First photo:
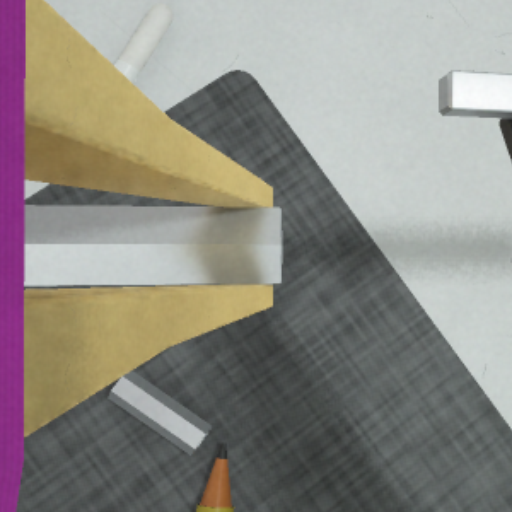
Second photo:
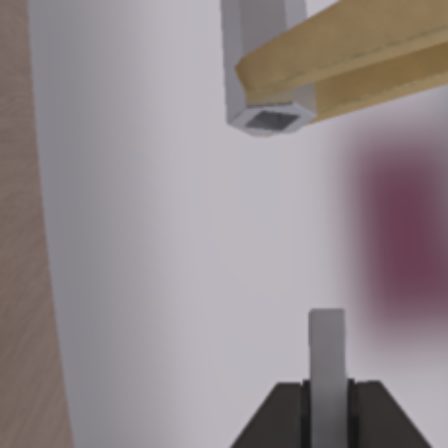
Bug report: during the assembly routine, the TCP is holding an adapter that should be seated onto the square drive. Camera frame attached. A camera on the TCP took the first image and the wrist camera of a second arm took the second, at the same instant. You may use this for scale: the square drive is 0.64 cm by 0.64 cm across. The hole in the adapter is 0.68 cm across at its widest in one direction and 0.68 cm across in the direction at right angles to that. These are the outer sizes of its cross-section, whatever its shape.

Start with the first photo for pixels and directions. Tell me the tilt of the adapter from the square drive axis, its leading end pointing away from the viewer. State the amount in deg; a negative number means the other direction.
-4.1
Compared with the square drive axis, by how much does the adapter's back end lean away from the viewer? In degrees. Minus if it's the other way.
+4.1
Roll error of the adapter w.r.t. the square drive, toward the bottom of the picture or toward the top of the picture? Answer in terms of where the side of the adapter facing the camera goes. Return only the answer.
up
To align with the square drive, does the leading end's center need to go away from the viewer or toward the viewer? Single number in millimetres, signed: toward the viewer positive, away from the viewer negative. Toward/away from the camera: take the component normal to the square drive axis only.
+5.0
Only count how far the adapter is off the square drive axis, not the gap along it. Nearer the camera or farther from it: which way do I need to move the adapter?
Nearer the camera.
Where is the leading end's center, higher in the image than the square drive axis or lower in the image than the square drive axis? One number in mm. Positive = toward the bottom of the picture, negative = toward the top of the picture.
+25.2
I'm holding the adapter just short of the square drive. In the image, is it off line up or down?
down
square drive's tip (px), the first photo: [443, 93]
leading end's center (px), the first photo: [280, 246]
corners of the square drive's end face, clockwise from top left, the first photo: [438, 79], [447, 73], [447, 106], [438, 112]
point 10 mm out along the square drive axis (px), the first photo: [382, 89]
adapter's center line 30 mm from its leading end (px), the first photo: [83, 246]
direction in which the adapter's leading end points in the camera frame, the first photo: [0.98, 0.00, 0.21]
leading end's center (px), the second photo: [271, 121]
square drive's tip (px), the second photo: [327, 310]
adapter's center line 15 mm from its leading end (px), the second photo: [265, 34]
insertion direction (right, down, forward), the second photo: [0.01, 0.95, -0.31]
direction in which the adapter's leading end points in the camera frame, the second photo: [0.09, 0.95, -0.31]
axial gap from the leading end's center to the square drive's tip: 25.0 mm
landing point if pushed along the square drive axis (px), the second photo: [272, 284]
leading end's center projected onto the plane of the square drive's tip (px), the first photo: [430, 246]
